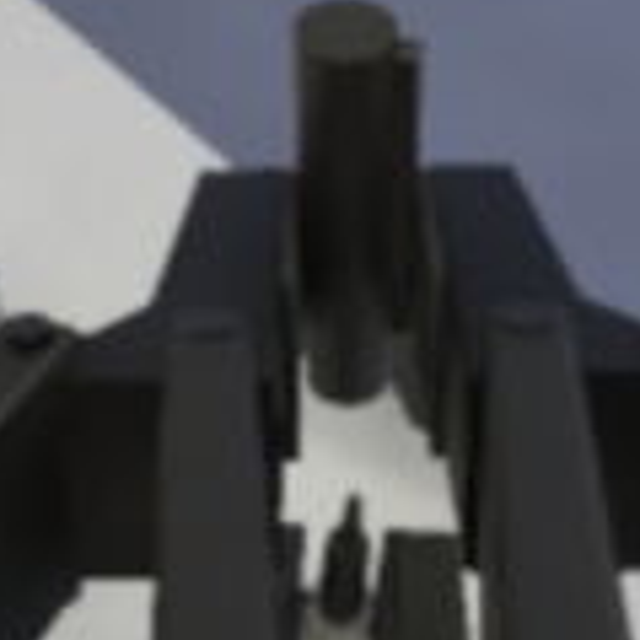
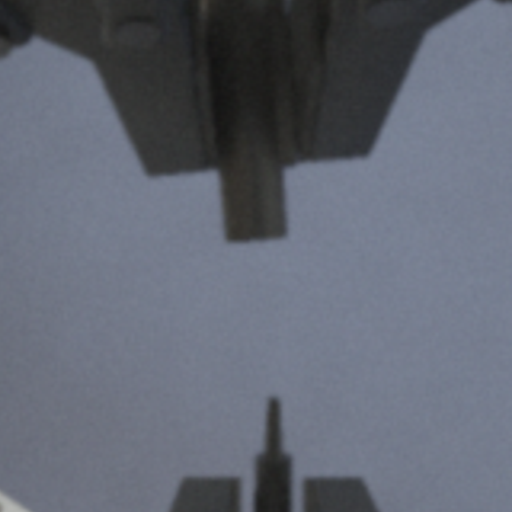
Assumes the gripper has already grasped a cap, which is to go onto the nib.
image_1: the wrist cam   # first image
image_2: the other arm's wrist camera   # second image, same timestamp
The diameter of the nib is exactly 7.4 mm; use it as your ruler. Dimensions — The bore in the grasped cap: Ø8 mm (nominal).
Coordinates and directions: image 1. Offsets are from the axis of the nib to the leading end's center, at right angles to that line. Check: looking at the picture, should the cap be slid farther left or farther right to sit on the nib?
Farther right
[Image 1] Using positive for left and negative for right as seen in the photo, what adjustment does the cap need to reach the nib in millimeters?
-3 mm
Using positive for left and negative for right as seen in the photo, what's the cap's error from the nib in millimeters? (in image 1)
+3 mm
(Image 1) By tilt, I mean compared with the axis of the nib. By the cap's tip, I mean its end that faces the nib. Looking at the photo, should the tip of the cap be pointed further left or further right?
It should be pointed further left.
